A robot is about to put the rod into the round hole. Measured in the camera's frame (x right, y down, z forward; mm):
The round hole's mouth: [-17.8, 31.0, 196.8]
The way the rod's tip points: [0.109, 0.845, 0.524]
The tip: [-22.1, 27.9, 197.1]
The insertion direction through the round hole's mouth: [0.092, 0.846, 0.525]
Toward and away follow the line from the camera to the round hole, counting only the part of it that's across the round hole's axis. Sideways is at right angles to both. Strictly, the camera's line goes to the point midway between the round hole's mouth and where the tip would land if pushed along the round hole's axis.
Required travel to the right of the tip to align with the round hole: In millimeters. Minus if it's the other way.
4
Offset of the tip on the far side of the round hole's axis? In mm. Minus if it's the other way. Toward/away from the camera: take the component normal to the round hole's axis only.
3
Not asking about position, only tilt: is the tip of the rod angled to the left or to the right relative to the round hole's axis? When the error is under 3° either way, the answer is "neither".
neither
